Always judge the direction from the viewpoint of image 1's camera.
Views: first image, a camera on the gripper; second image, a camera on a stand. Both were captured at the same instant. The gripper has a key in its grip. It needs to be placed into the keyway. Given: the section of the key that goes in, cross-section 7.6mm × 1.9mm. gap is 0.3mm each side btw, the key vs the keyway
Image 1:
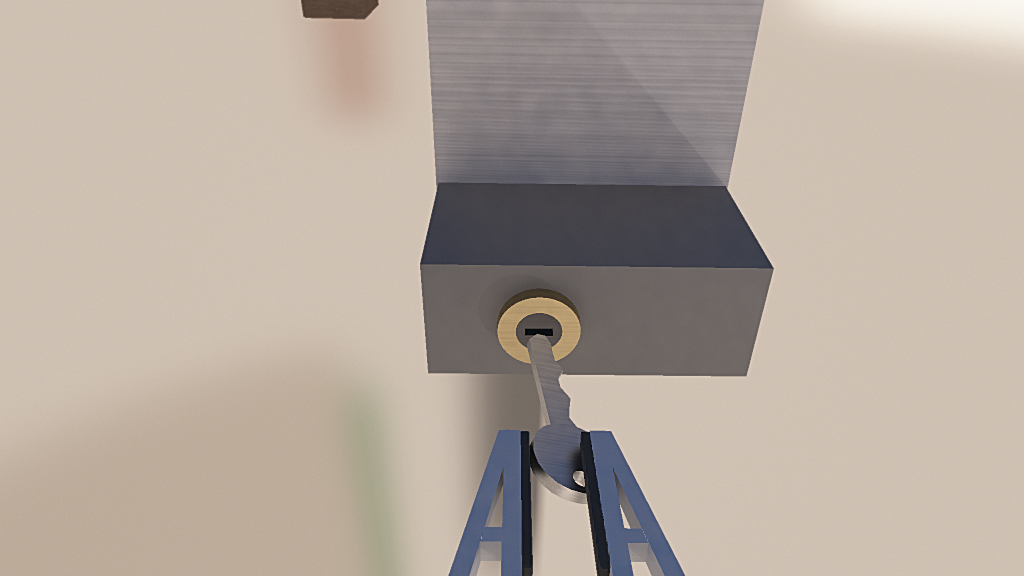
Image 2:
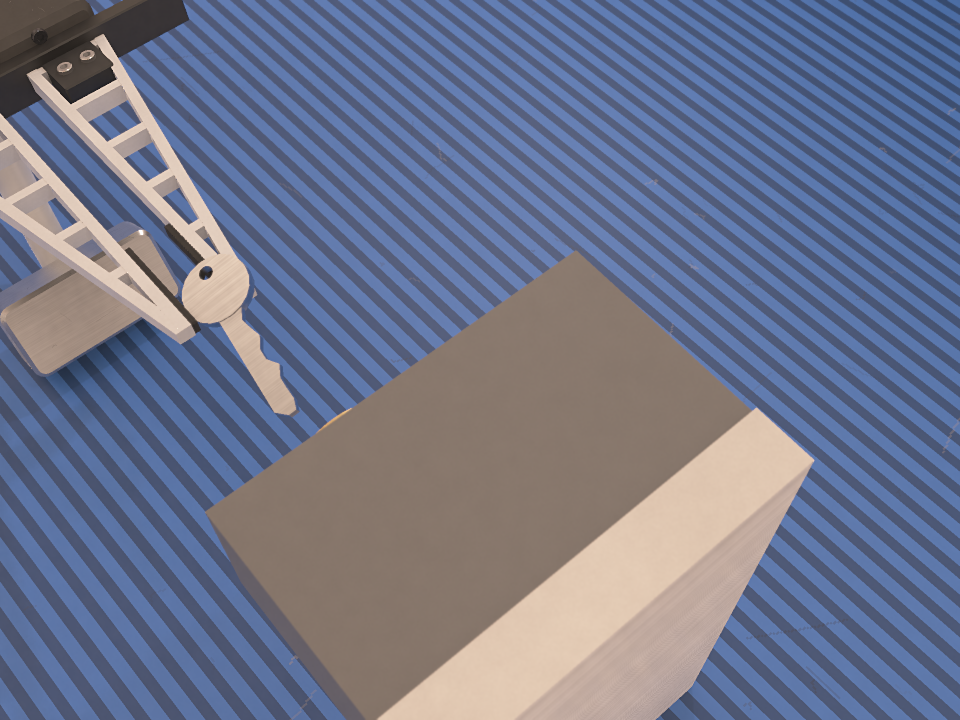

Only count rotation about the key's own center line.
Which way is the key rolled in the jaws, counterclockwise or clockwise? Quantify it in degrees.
clockwise, 20 deg
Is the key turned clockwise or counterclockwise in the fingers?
clockwise
